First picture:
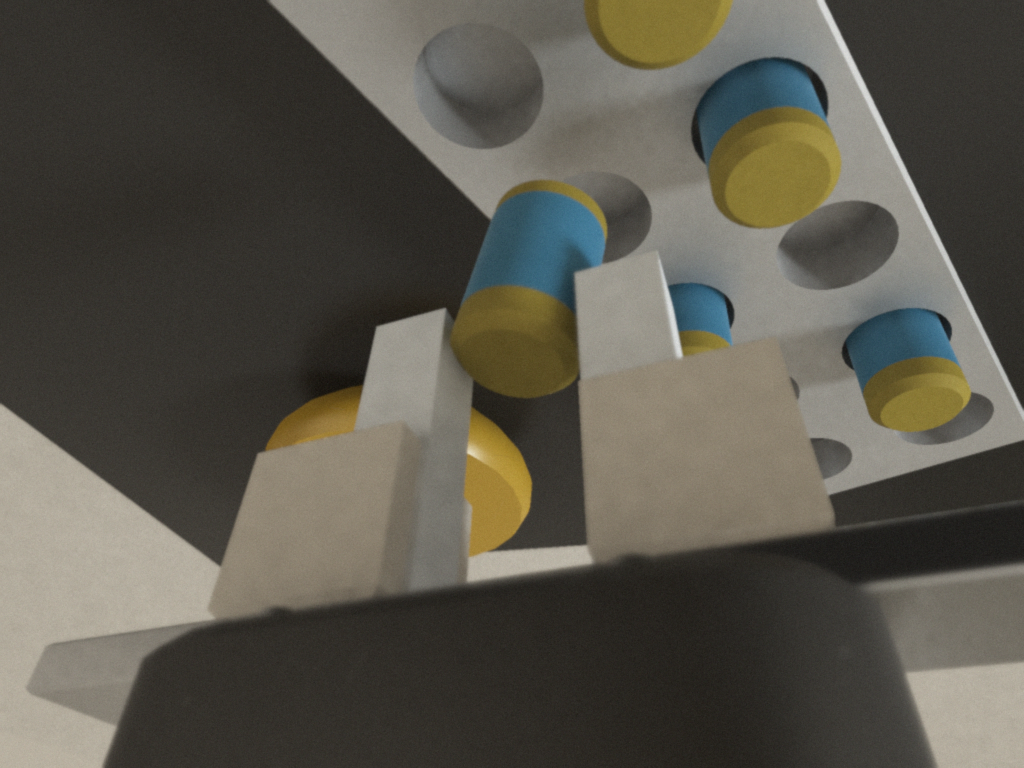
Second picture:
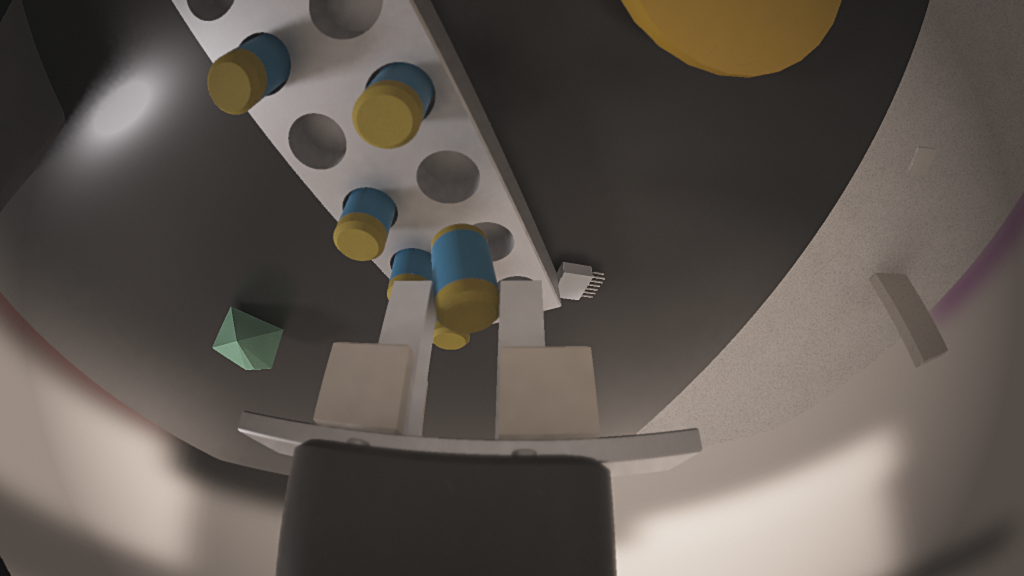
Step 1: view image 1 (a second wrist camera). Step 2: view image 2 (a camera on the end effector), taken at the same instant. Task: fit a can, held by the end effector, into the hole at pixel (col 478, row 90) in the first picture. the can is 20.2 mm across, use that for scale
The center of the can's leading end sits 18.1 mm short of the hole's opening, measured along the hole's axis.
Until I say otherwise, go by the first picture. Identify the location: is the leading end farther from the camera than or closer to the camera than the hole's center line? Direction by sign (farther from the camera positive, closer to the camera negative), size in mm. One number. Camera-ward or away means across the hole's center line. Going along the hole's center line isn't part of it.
12
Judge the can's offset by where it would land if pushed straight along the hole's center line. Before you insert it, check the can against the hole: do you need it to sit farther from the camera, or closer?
Closer
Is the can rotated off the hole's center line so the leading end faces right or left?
right
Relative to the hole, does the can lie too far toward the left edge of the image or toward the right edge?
It lies too far toward the right edge.
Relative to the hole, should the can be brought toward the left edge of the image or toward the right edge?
It should be brought toward the left edge.
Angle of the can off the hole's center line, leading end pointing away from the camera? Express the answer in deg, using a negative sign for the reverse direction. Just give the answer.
-4
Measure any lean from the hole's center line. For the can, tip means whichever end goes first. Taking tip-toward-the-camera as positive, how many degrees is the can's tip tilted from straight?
4 degrees
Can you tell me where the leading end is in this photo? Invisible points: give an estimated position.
[552, 220]
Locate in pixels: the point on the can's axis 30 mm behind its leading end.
[516, 347]
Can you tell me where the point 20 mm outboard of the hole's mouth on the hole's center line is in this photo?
[464, 151]
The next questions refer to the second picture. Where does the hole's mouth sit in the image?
[486, 243]
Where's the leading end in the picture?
[458, 241]
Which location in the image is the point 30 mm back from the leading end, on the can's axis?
[468, 308]
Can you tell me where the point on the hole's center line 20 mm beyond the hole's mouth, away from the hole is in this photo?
[486, 278]
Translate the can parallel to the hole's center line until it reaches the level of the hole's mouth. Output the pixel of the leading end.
[461, 210]
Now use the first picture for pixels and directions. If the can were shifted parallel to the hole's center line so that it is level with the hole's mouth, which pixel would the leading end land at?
[555, 163]
